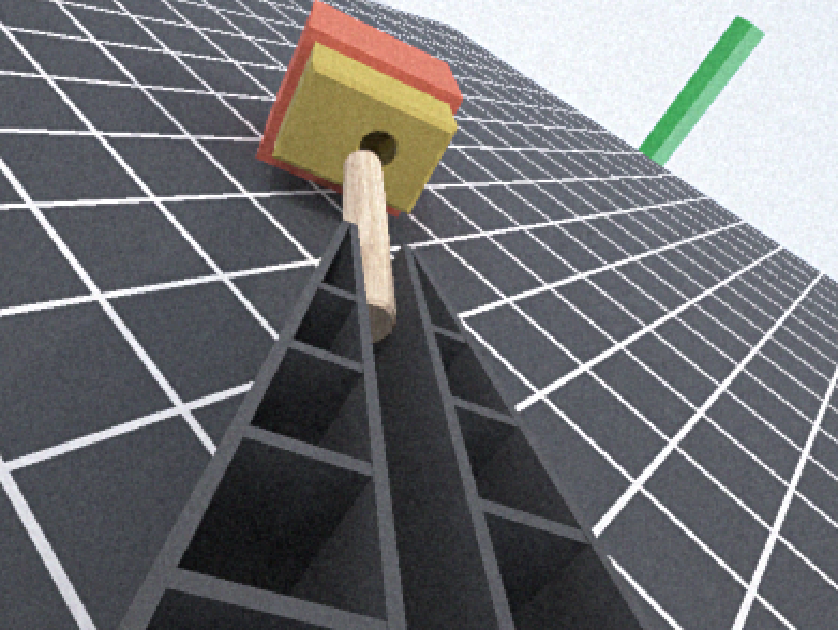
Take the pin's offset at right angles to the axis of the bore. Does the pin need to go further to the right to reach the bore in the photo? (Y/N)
Y
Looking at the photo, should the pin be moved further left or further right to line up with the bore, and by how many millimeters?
Further right, 4 mm
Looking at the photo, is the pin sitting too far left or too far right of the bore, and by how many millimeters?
Too far left, 4 mm
